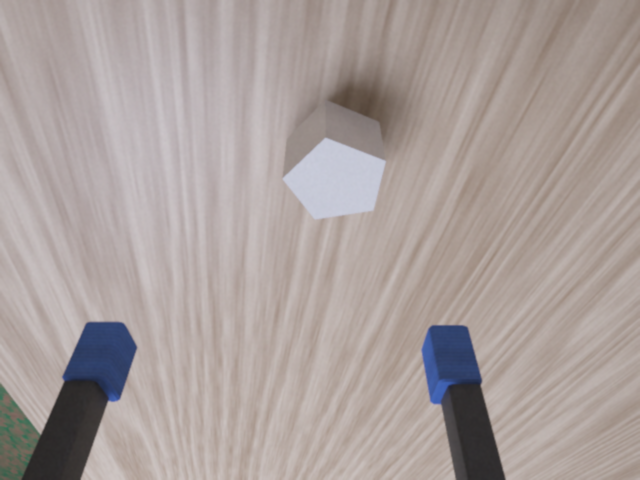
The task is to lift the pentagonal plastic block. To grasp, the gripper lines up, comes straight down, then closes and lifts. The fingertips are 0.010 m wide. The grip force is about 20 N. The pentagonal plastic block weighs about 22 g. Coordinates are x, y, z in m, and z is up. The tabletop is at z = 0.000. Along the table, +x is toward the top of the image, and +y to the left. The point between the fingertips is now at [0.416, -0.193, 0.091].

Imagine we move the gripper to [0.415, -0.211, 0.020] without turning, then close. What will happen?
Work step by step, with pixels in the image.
Open fingertips: [237, 174] and [440, 177]
Their height above the table: 0.020 m
Way in: clear.
The fingers overlap it by 0.006 m from their tips.
Width at the pads: 0.035 m
Once gripped, the pads press on it head-on.
Weight: about 22 g
Center of mass: [335, 162], 0.001 m horizontally from the middle of where it's gripped
The pads can hold that.
Answer: It's held firmly, and lifts cleanly.

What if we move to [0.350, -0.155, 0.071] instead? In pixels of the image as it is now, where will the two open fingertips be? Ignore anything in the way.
[101, 379] and [292, 381]

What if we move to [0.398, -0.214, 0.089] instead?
[222, 361] and [481, 363]

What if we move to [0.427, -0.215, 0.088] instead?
[209, 300] and [514, 303]

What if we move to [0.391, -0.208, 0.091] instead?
[205, 380] and [457, 383]

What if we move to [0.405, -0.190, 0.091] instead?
[130, 356] and [404, 358]

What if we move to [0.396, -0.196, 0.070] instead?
[177, 312] and [410, 315]

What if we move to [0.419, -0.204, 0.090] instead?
[173, 325] and [467, 328]
